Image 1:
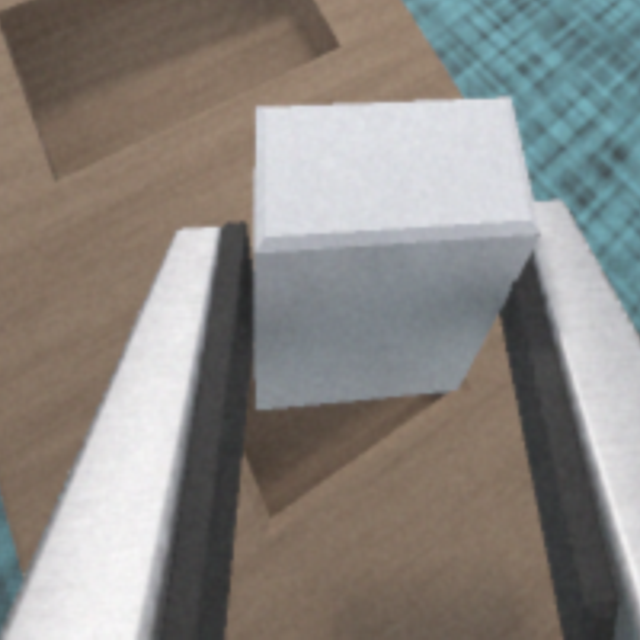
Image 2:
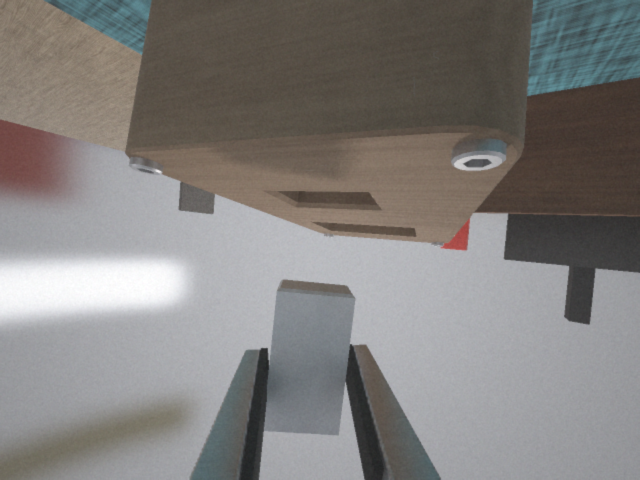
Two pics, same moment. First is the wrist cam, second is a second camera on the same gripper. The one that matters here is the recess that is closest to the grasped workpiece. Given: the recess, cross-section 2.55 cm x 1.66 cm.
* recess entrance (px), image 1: (336, 379)
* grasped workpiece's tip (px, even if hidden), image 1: (354, 342)
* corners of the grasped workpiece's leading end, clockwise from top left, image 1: (264, 301), (435, 288), (448, 385), (263, 403)
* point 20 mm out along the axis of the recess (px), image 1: (352, 351)
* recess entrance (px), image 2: (325, 201)
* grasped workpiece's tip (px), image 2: (315, 286)
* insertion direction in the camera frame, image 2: [0.12, -0.99, 0.07]
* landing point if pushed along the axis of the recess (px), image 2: (325, 201)
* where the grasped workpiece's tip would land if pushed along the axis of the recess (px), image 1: (335, 376)
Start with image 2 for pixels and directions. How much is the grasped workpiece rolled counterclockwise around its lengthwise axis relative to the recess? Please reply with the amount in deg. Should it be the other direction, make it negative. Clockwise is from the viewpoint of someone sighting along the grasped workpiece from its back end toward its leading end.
-26
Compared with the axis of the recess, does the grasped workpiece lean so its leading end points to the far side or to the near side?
near side
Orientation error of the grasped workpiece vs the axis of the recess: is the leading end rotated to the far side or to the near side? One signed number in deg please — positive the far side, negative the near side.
-8
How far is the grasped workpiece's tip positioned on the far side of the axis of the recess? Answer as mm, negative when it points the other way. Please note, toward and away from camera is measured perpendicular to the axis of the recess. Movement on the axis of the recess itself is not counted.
0.3
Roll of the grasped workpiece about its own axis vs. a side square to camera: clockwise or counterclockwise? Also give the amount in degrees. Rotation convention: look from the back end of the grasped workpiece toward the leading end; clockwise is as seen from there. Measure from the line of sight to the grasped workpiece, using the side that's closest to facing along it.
4° clockwise
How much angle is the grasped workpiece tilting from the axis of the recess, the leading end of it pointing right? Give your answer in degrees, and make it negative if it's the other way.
0
